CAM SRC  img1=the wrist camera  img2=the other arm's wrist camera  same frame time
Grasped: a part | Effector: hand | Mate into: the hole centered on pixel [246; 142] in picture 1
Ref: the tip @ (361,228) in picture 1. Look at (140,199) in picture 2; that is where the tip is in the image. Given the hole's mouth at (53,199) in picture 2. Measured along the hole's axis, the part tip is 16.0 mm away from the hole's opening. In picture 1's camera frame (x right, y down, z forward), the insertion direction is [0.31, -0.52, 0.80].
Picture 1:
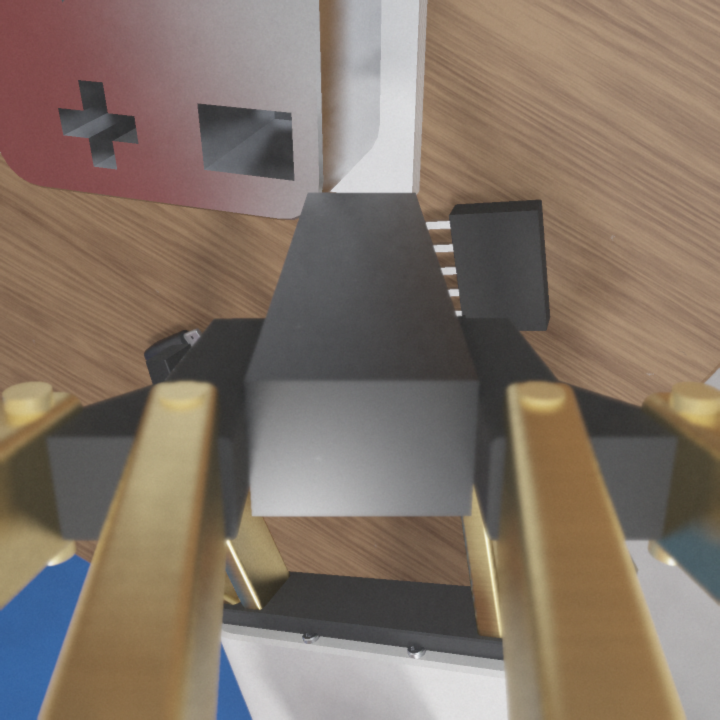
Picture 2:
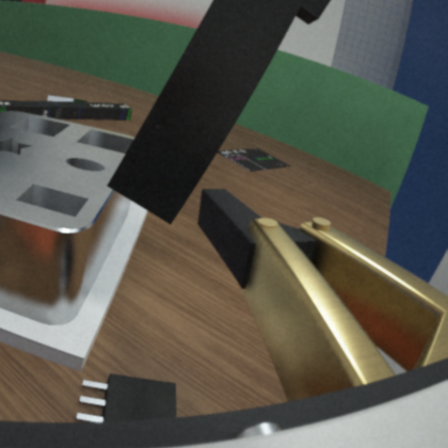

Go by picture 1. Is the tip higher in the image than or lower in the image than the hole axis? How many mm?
Lower, 11.7 mm
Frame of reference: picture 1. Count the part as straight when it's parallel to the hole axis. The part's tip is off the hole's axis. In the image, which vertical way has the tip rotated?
Down
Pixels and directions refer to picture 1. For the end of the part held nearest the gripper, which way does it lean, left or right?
right
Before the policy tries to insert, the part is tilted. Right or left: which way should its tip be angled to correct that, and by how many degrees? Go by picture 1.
Right, 18 degrees
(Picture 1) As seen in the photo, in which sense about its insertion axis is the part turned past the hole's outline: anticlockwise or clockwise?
anticlockwise
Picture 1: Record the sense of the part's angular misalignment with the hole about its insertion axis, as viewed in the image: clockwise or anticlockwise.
anticlockwise
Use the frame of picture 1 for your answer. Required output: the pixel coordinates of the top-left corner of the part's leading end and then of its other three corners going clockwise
(307,192), (415,192), (413,262), (309,263)
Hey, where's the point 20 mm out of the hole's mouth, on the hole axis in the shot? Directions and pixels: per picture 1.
(209,168)
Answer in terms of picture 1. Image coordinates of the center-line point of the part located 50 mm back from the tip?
(361,291)
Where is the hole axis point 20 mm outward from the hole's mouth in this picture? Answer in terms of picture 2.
(58,154)
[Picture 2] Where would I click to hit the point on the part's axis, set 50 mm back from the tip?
(216,73)
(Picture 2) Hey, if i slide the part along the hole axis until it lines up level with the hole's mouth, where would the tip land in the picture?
(132,237)
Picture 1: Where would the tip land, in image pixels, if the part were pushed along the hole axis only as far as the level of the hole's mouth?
(381,203)
